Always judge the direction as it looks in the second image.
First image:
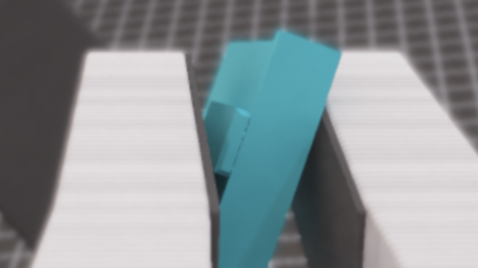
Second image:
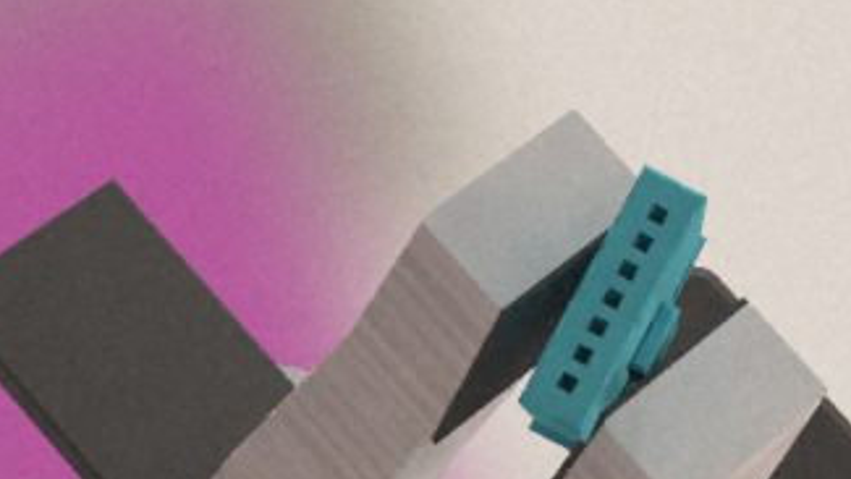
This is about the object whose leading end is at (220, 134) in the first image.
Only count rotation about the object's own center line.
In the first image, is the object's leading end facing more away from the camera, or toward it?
away
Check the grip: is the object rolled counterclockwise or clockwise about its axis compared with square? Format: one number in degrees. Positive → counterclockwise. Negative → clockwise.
20
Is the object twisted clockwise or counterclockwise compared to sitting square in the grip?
counterclockwise
